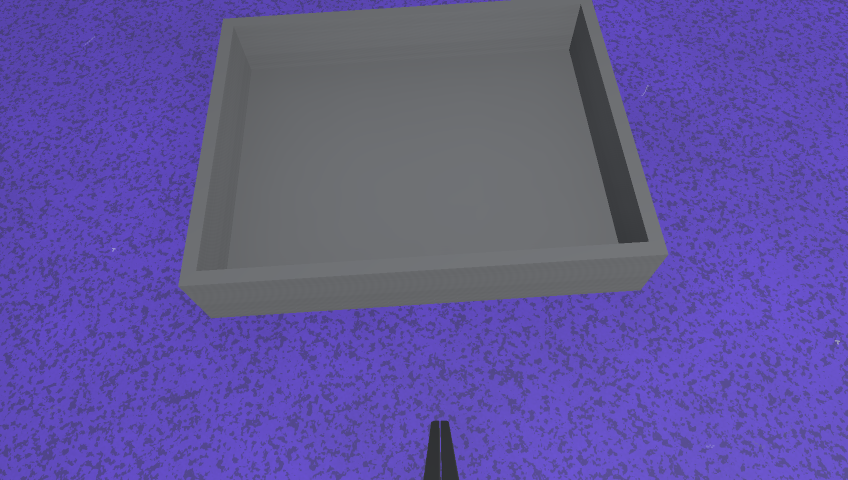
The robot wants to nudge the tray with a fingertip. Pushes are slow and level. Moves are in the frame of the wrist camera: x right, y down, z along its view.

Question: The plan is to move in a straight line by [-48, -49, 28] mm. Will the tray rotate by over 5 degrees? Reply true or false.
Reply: true

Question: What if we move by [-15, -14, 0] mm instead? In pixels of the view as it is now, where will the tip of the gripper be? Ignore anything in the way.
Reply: [381, 373]
